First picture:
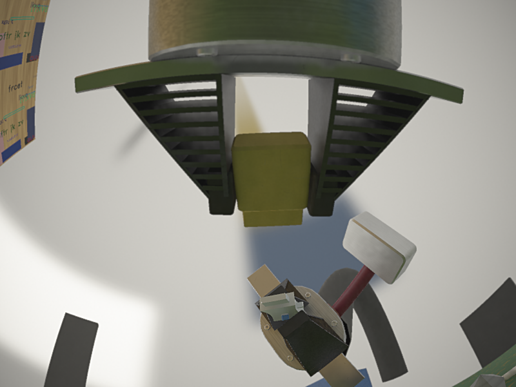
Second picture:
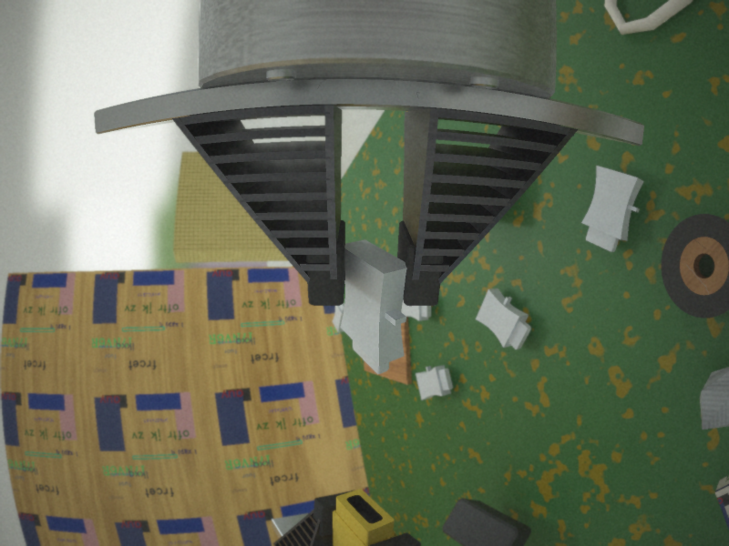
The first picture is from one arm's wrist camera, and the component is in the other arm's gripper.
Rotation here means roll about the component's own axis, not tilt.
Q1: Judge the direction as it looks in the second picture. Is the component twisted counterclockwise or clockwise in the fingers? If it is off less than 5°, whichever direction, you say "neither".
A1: Counterclockwise
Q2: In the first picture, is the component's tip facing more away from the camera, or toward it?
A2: Toward
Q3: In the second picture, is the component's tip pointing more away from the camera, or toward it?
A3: Away
